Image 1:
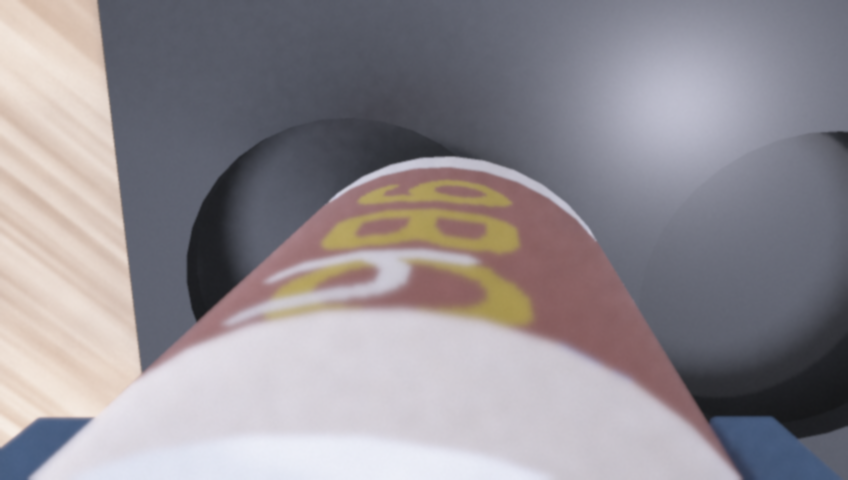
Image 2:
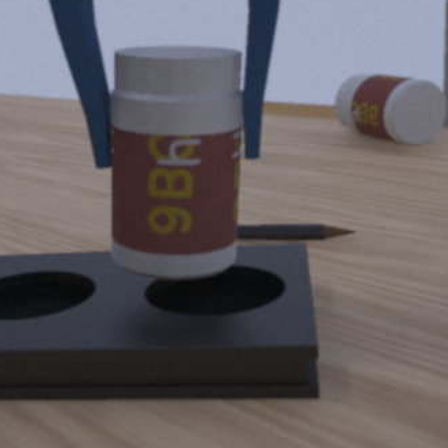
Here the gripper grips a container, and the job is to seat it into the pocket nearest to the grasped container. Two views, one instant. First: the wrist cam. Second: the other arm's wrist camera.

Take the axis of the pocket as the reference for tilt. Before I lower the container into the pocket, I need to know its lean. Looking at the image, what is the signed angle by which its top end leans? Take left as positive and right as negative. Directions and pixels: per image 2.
-5°

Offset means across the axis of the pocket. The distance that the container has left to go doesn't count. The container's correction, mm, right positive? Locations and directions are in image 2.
15 mm

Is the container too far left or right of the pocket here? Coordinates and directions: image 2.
left

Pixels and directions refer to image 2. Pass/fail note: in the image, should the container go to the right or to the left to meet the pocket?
To the right

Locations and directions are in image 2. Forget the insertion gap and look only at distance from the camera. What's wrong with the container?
Too far from the camera.
